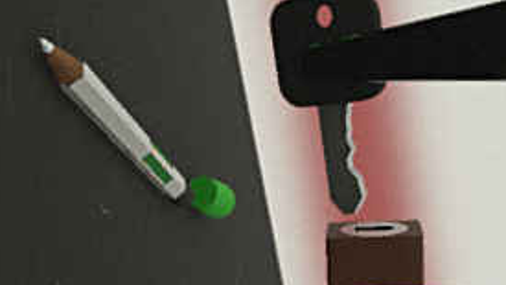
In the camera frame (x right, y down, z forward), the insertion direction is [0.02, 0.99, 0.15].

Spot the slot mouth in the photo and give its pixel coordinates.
[374, 228]
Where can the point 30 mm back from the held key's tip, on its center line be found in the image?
[328, 45]
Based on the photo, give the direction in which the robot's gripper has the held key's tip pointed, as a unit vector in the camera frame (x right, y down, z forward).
[0.13, 0.98, 0.14]
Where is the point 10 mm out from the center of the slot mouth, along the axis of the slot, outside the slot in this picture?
[372, 174]
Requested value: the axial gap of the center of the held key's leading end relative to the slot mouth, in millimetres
3.0 mm
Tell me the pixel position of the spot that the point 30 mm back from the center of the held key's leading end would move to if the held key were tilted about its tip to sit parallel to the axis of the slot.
[346, 44]
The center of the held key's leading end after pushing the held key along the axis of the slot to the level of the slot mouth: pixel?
[351, 229]
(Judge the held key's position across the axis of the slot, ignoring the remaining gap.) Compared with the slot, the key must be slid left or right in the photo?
Right
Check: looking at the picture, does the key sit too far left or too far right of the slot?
Too far left
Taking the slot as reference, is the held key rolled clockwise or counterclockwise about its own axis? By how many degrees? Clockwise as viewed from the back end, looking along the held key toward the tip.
clockwise, 17 degrees
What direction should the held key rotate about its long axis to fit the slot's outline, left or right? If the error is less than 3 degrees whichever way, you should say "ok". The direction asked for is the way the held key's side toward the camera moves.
right
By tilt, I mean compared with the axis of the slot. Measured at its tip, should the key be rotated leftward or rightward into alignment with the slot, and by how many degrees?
Leftward, 6°
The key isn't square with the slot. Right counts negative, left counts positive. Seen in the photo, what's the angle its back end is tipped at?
6°
